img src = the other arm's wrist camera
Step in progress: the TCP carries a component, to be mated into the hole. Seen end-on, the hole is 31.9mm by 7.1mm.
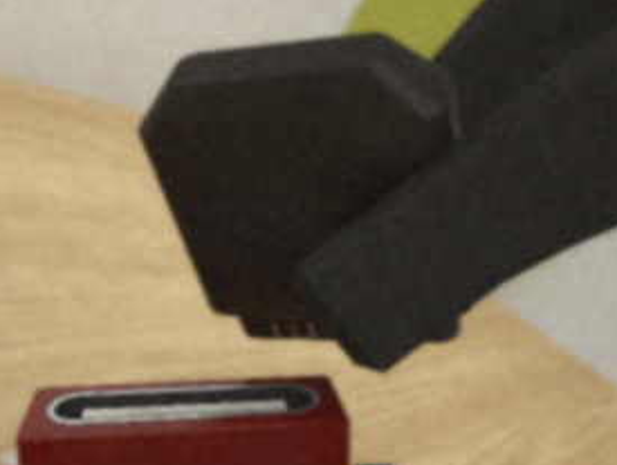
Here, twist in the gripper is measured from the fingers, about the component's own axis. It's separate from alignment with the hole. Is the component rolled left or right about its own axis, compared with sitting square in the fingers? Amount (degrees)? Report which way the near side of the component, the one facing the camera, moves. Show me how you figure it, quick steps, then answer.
Across its leading end, its midline runs from (244, 323) to (460, 327)
Square in the fingers, that would run from (243, 362) to (450, 288)
So it's rolled about 27° left
Answer: Left, 27 degrees

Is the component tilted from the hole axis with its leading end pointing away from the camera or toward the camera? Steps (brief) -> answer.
If it were straight, the component would be seen about 70° from end-on
It's seen about 43° from end-on
Its tail end leans 70 - 43 = 27° toward the camera, so its leading end points away from the camera
Answer: Away

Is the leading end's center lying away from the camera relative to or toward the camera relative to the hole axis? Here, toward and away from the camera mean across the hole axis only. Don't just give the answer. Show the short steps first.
Leading end at (347, 325), hole at (184, 402)
Gap along the axis ≈ 4.1 mm
Pushed straight in, it lands at (347, 353)
Its miss has a component of 49.6 px away from the camera
Scale that way ≈ 3.06 px/mm
Offset = 49.6 / 3.06 = 16.2 mm
Answer: Away

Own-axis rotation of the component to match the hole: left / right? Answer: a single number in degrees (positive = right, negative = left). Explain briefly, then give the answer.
Across its leading end, its midline runs from (244, 323) to (460, 327)
Matched to the hole, that would run from (242, 356) to (453, 293)
So it's rolled about 23° left
Answer: 23

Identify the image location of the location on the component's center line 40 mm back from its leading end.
(282, 86)

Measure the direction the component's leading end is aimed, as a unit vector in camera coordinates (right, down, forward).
[0.27, 0.77, 0.59]
